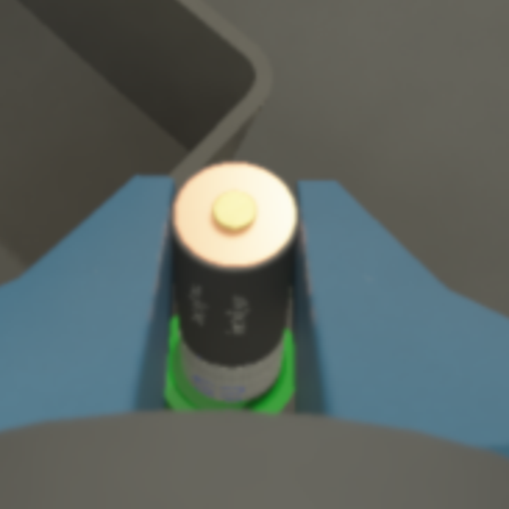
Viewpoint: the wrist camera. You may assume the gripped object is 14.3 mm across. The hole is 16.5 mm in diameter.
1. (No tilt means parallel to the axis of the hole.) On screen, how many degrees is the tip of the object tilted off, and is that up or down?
11.8°, down

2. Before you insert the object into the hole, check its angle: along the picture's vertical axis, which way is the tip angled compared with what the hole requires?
Down

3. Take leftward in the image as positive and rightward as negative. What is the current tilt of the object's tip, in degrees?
-8.2°

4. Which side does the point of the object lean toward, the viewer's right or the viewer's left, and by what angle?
The viewer's right, 8.2°

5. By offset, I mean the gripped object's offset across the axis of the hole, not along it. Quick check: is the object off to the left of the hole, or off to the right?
It's off to the left.

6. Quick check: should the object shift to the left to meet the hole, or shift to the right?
It should shift to the right.
